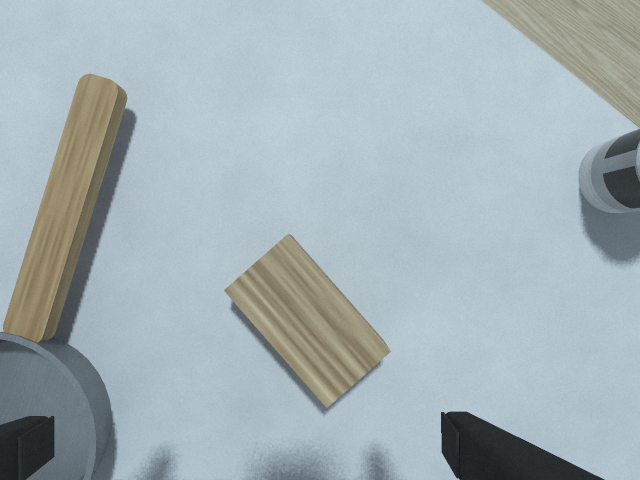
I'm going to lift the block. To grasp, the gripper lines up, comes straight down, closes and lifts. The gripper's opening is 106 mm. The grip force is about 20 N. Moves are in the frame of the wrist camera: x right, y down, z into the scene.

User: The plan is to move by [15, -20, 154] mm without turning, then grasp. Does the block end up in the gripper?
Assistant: Yes.
